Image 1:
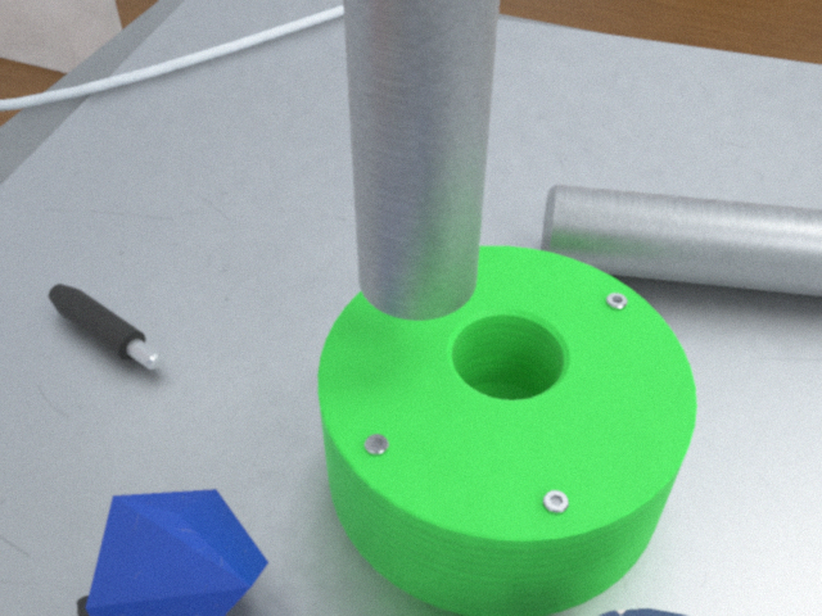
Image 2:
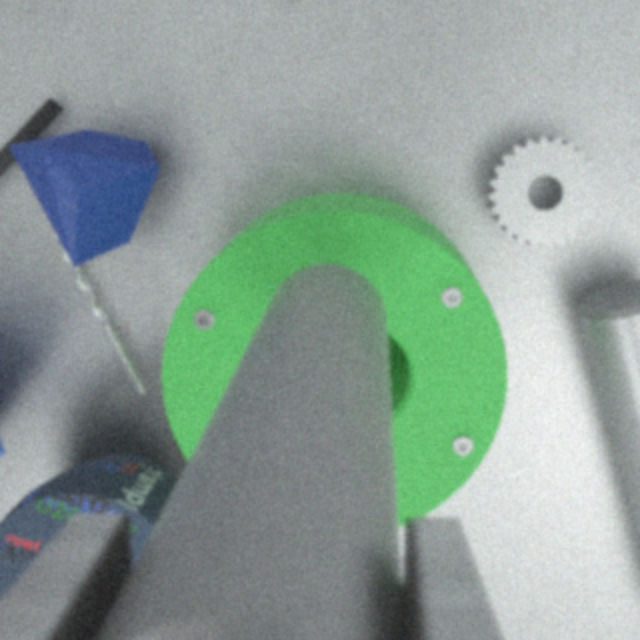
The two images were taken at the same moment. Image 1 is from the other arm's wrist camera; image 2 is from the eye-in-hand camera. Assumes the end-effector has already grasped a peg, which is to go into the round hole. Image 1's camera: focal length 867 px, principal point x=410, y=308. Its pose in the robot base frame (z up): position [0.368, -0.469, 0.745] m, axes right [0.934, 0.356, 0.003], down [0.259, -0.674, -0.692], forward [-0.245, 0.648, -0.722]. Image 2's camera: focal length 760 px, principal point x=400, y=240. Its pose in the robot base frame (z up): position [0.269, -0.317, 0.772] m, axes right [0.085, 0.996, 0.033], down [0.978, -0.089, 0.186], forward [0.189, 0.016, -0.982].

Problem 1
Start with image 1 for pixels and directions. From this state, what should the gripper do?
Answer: Move the peg 22.9 mm right and 1.8 mm to the near side. Then push it straight in.
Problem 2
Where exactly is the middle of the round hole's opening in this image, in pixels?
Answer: x=508, y=352
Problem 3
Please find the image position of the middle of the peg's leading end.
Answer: x=417, y=283
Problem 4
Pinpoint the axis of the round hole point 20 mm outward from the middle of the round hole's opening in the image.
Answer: x=515, y=295
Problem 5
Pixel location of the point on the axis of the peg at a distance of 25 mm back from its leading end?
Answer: x=418, y=200
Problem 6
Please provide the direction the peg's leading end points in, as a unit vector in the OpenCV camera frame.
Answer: [0.00, 0.69, 0.72]
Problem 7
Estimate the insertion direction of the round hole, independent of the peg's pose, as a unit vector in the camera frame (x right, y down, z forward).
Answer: [0.00, 0.69, 0.72]
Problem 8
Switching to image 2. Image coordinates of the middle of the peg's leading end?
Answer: x=327, y=319
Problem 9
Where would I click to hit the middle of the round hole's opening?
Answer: x=357, y=377
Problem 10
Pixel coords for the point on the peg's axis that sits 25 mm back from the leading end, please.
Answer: x=320, y=354
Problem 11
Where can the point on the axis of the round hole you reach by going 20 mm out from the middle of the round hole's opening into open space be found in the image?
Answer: x=356, y=407
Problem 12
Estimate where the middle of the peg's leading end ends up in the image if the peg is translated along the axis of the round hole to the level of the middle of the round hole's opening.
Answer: x=332, y=296
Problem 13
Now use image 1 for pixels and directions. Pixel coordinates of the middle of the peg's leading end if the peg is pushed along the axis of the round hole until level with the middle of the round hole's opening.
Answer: x=417, y=340
